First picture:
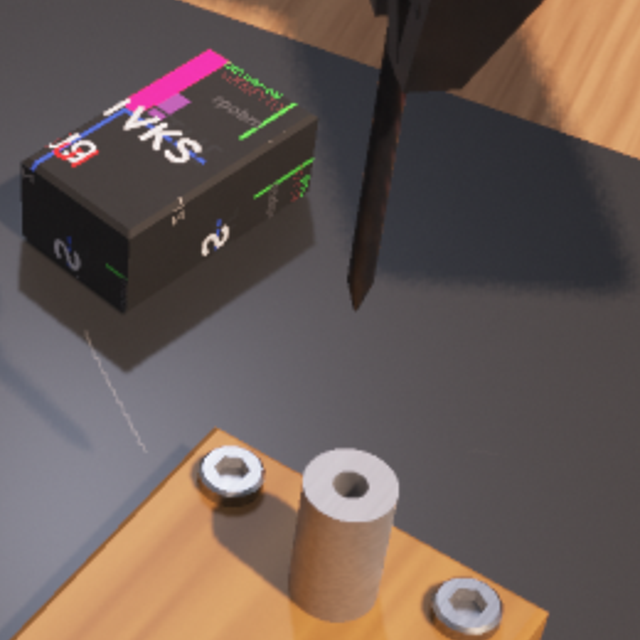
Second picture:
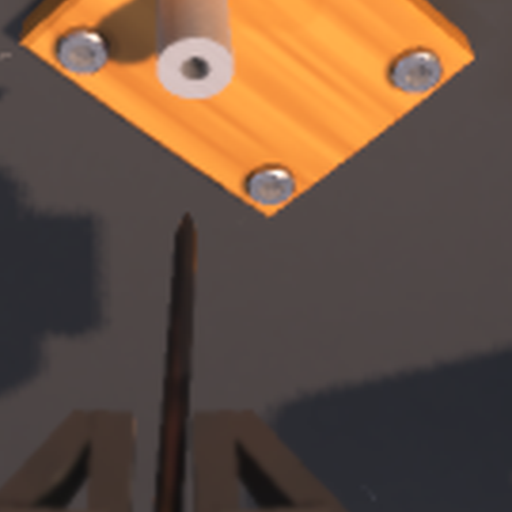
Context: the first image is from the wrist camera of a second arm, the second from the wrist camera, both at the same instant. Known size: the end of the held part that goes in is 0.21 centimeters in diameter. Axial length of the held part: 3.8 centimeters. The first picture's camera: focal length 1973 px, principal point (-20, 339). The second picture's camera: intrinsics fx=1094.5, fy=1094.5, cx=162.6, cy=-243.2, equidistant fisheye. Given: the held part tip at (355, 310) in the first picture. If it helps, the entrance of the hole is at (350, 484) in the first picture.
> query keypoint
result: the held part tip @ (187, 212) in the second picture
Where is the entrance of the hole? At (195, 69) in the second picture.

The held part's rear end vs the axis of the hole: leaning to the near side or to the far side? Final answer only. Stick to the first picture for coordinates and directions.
Far side

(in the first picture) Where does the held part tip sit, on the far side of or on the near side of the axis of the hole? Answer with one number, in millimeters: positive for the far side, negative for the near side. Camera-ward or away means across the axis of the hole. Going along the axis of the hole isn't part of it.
1
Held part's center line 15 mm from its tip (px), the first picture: (381, 155)
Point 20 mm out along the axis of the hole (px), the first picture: (380, 319)
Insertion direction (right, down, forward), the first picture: [0.02, 0.70, 0.72]
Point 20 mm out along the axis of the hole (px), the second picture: (200, 199)
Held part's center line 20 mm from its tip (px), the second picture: (177, 383)
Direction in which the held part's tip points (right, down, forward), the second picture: [0.06, -0.33, 0.94]
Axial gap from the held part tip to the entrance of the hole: 20 mm
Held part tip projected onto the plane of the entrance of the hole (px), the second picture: (184, 82)
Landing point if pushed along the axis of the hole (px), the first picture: (327, 475)
